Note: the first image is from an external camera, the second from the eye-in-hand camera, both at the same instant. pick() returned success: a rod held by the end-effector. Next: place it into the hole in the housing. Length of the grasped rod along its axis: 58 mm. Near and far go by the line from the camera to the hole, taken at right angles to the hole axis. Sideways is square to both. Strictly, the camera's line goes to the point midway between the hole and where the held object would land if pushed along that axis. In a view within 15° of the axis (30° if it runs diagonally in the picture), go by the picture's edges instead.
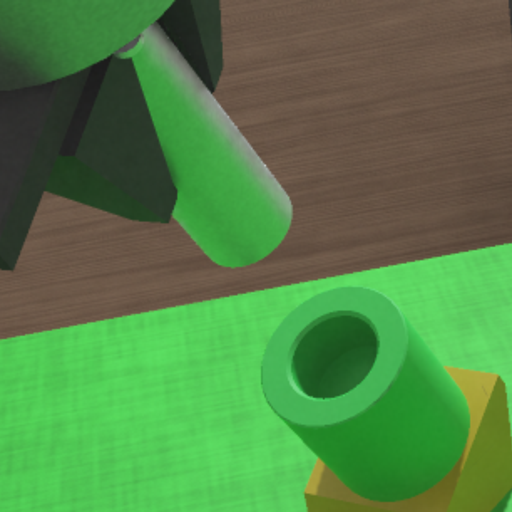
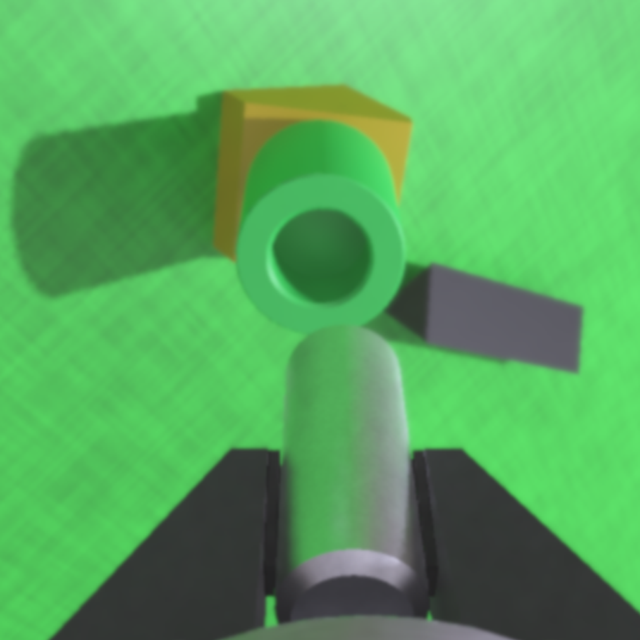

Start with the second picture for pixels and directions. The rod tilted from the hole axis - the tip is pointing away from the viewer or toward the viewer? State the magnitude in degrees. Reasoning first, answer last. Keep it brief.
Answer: Tip at [342, 369]
50 mm back along its center line: [350, 575]
If it were straight, that would be at [351, 570]
The difference has a component of 5.9 px away from the viewer
At about 6.25 px/mm, that's 5.9 / 6.25 = 0.9 mm
Its rear end leans asin(0.9 / 50) = 1° that way, so its tip points toward the viewer
Answer: 1° toward
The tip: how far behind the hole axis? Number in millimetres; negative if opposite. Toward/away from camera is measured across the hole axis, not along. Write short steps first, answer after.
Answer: The second picture: tip at [342, 369], hole at [320, 259]
The first picture: tip at [251, 230], hole at [332, 355]
Let g be the gap along the axis, d the offset away from the second picture's camera, and s the offset to the right in the second picture
s ≈ 3.3 mm
In the second picture it looks 17.5 mm out along the axis: 0.39 g + 0.92 d - 0.02 s = 17.5
In the first picture it looks 26.9 mm out along the axis: 0.64 g - 0.57 d + 0.51 s = 26.9
Solving: g = 40.9 mm, d = 1.7 mm
Answer: 1.7
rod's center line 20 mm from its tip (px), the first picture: [200, 166]
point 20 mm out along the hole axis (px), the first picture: [288, 304]
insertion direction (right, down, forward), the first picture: [0.37, 0.42, 0.83]
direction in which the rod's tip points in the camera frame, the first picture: [0.36, 0.42, 0.84]
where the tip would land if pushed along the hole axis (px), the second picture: [337, 267]
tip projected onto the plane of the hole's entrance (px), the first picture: [344, 340]
